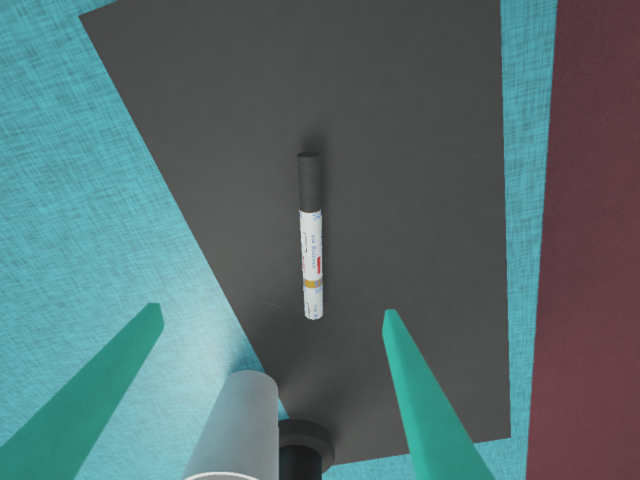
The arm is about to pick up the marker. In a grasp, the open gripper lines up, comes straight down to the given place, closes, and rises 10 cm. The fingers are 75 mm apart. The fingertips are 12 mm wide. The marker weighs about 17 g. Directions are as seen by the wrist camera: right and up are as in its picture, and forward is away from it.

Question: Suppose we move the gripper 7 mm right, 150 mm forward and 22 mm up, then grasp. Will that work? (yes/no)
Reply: yes

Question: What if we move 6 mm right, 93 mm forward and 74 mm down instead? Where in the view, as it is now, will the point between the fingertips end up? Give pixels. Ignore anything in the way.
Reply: (304, 402)

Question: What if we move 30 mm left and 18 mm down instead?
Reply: (184, 371)

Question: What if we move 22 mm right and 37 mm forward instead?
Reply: (333, 298)

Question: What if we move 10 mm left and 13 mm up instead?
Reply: (243, 279)
